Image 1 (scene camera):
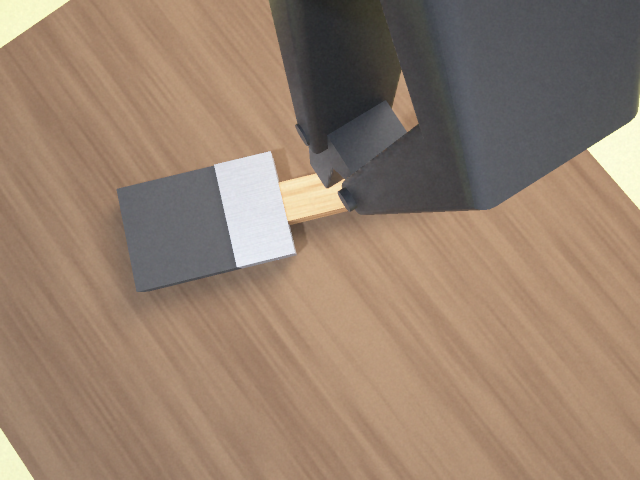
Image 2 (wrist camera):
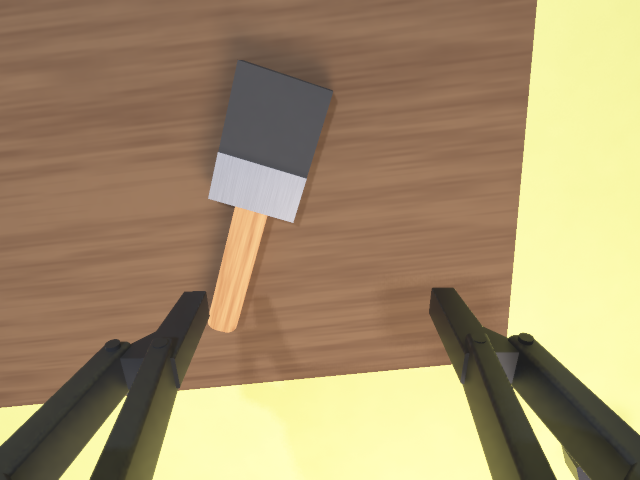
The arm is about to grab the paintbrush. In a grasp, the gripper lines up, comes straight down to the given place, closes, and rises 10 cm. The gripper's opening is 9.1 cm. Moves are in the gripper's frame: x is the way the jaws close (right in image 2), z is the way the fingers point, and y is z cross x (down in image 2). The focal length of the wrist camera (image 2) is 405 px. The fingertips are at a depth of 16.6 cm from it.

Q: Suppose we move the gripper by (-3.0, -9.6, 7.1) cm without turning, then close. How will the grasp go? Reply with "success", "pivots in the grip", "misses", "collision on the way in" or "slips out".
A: slips out

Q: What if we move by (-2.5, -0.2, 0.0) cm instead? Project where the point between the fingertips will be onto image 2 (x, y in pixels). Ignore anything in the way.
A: (257, 298)

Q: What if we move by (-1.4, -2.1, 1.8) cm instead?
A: (285, 239)
